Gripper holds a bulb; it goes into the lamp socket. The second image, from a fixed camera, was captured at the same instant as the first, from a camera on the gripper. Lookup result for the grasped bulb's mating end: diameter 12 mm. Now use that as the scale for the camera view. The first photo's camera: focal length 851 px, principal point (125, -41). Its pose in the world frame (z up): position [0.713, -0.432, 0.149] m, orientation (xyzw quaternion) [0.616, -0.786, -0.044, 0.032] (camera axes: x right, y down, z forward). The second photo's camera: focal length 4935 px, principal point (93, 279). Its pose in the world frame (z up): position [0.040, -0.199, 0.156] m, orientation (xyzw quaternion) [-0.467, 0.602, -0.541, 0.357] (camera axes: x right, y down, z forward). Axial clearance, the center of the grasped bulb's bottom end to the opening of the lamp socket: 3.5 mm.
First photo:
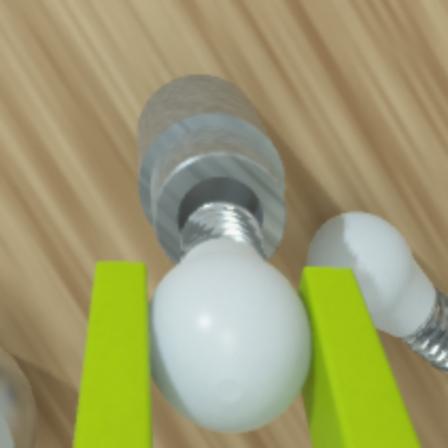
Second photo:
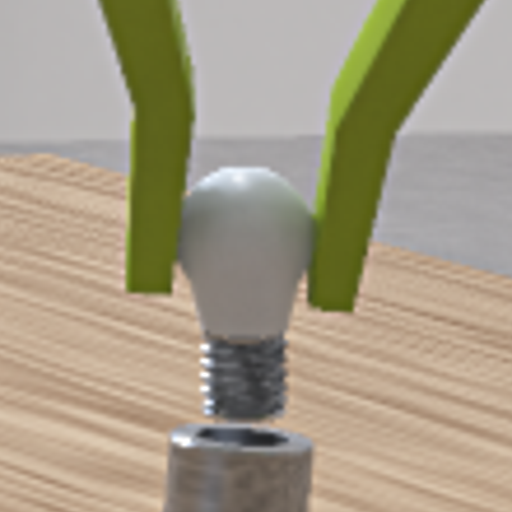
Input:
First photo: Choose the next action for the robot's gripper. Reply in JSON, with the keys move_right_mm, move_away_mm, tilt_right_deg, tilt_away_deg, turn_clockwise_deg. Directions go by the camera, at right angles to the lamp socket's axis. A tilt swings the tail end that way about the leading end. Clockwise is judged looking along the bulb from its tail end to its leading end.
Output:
{"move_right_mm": 0.5, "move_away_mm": -1.5, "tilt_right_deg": 5, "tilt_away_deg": 0, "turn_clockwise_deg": 0}
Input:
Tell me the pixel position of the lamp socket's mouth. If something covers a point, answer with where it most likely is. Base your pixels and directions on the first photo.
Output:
(220, 218)
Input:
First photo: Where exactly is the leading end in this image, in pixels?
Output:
(222, 239)
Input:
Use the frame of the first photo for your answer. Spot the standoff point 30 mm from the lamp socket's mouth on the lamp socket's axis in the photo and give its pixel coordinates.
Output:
(248, 327)
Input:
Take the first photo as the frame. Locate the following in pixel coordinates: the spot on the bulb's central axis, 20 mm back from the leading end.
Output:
(225, 316)
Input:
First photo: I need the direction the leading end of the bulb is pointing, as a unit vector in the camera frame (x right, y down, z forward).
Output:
[0.09, -0.14, 0.99]
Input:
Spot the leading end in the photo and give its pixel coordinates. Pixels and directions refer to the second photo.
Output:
(245, 414)
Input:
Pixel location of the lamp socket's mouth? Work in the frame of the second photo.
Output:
(242, 437)
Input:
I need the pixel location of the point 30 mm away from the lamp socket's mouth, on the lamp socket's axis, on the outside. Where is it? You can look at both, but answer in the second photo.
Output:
(259, 220)
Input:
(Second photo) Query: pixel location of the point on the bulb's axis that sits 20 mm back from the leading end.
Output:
(244, 270)
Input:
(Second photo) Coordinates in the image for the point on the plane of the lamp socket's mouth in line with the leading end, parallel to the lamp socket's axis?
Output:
(242, 439)
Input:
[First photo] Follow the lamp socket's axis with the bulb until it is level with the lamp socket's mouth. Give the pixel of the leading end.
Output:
(219, 228)
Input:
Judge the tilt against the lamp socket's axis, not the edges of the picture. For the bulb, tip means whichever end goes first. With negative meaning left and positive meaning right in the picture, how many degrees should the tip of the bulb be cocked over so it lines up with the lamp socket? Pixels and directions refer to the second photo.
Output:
-5°
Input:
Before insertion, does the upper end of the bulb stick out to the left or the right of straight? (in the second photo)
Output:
left
